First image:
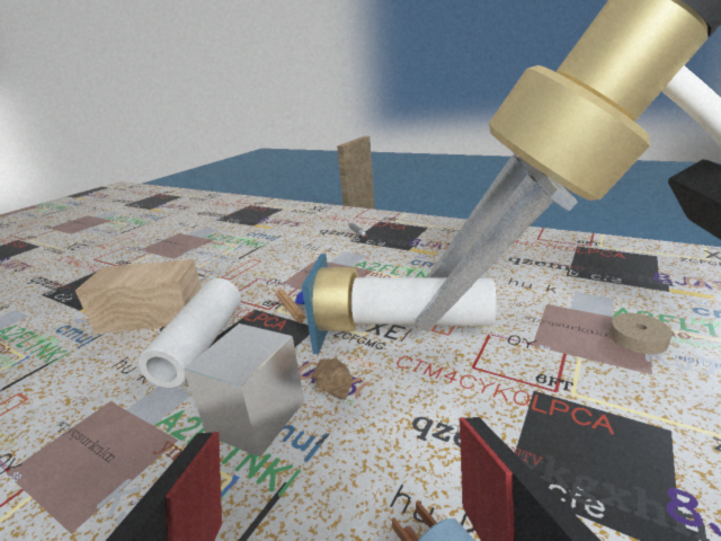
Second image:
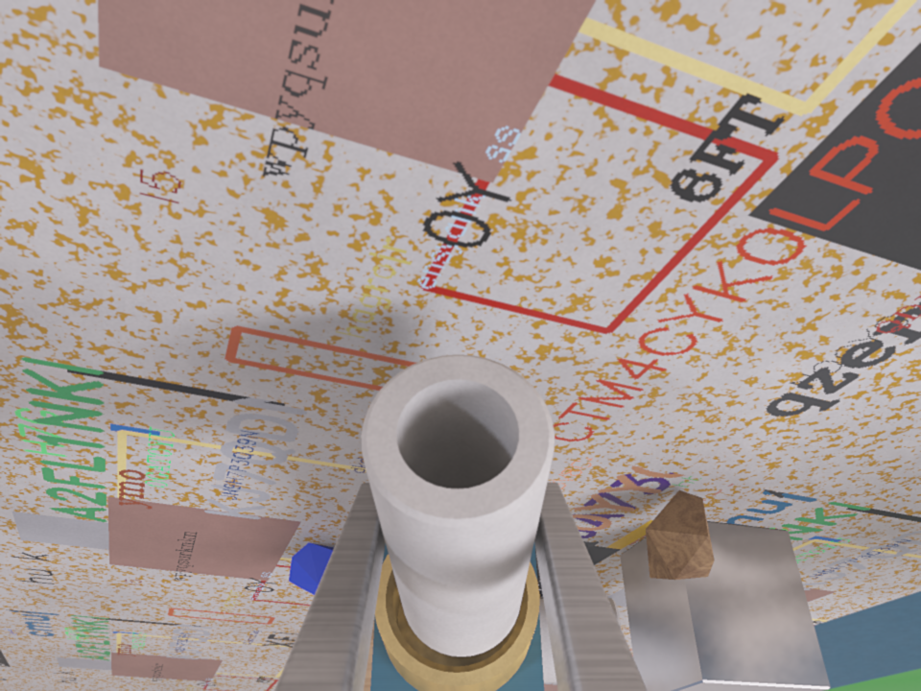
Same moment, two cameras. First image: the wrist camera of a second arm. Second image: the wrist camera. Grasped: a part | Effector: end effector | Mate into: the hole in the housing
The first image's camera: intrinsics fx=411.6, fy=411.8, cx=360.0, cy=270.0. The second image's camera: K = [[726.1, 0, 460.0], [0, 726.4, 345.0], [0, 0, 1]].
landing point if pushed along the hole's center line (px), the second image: (461,595)
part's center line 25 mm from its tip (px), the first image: (388,301)
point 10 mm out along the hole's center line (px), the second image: (456,585)
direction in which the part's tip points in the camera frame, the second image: [0.01, 0.57, 0.82]
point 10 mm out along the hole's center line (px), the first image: (366,299)
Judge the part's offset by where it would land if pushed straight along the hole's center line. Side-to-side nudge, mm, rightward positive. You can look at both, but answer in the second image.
-1.4 mm
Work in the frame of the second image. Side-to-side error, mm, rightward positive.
1.4 mm
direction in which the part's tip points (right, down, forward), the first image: [-0.98, 0.00, 0.17]
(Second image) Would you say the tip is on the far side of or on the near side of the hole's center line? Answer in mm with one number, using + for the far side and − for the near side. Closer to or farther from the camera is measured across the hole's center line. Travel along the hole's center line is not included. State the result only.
0.2
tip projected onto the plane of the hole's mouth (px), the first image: (353,300)
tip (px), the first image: (356,300)
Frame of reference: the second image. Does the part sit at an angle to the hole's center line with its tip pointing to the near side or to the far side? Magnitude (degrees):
0°
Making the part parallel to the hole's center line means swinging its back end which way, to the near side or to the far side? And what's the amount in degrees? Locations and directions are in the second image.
0°
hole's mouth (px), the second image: (456,595)
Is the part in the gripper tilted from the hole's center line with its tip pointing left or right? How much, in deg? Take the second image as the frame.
0°
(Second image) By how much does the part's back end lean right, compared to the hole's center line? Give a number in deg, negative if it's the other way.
0
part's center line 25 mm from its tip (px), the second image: (460,566)
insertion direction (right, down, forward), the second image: [0.00, 0.57, 0.82]
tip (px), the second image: (461,593)
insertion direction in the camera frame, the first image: [-0.98, 0.00, 0.18]
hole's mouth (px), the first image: (354,299)
